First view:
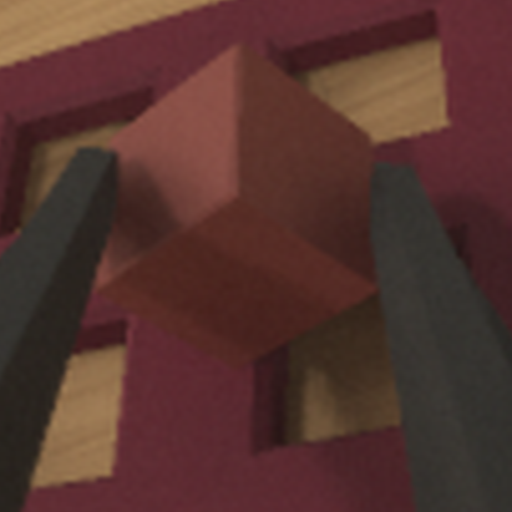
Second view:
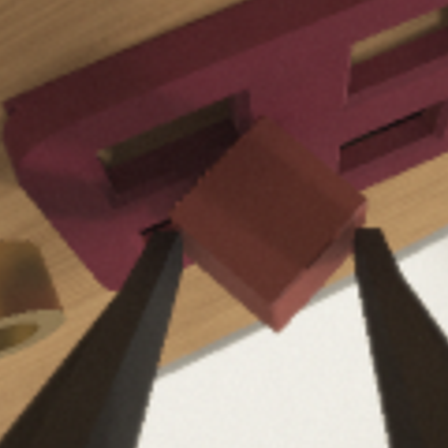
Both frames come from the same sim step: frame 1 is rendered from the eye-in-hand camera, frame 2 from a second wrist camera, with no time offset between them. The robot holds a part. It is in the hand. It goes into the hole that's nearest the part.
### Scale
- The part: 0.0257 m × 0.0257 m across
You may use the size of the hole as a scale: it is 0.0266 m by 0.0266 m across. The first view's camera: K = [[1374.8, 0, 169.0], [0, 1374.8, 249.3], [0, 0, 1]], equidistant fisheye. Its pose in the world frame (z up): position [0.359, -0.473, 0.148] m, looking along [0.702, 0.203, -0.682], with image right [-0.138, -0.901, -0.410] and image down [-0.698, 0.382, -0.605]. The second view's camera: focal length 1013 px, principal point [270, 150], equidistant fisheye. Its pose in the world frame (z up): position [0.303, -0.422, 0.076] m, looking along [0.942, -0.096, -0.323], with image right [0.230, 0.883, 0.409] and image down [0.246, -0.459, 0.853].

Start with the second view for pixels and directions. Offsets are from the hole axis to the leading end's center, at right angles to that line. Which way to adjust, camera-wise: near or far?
Near.

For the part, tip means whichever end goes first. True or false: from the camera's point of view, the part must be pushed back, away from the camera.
False

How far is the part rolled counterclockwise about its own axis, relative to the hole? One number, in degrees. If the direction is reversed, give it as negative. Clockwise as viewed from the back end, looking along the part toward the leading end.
0

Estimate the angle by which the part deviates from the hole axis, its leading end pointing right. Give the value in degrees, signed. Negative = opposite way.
-24

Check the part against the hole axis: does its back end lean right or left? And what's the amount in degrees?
right, 24 deg
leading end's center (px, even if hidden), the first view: [307, 254]
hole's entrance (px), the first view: [362, 336]
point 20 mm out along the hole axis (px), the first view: [311, 243]
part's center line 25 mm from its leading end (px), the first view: [168, 165]
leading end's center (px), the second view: [220, 186]
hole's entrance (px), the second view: [175, 153]
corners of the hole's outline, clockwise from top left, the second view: [95, 157], [238, 96], [245, 150], [120, 203]
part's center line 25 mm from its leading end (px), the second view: [319, 269]
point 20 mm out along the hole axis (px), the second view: [218, 250]
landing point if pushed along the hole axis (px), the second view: [209, 161]
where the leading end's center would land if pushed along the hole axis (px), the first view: [321, 278]

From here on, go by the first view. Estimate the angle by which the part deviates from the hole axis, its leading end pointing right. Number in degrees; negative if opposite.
23

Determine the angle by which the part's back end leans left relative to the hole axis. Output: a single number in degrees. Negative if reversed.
23
